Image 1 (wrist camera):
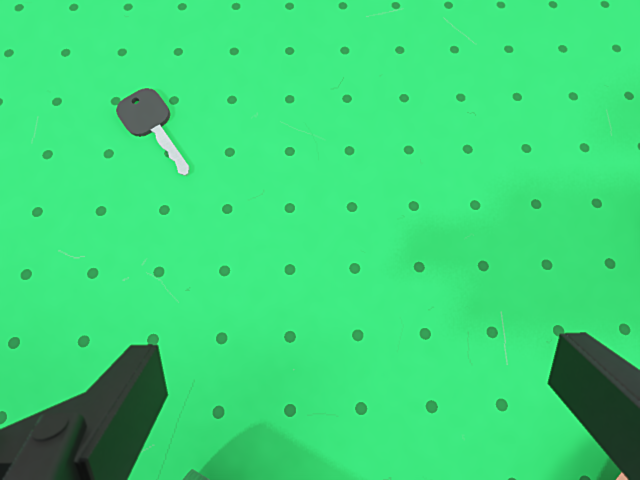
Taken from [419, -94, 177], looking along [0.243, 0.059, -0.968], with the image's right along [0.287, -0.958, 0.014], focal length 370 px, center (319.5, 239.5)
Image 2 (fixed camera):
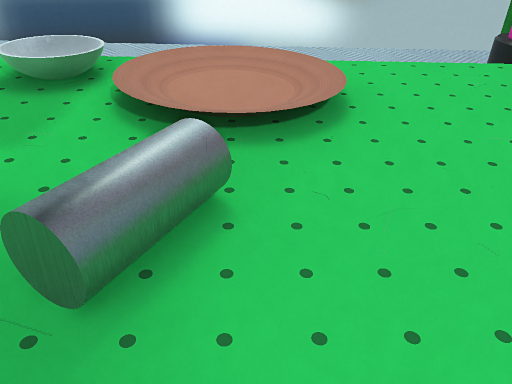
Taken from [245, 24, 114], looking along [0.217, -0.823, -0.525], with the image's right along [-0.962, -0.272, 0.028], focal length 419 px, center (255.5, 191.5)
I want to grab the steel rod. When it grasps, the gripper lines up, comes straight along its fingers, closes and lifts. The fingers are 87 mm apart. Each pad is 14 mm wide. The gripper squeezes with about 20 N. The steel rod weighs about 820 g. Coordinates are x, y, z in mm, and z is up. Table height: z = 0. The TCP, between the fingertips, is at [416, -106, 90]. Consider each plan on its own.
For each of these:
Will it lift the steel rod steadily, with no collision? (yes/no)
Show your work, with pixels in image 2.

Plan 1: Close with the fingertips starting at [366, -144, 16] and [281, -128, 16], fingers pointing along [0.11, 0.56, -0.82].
Open fingertips: [112, 151] and [265, 195]
Their height above the table: 16 mm
Way in: clear.
The fingers overlap it by 26 mm from their tips.
Width at the pads: 38 mm
Once gripped, the pads press on it head-on.
Weight: about 820 g
Center of mass: [135, 198]
That's more twist than the pads can resist.
Answer: no

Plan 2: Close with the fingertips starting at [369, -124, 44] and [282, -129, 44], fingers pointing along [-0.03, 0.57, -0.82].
Open fingertips: [71, 113] and [264, 135]
Their height above the table: 44 mm
Way in: clear.
Between the pads: nothing. They close 2 mm short of it.
Answer: no
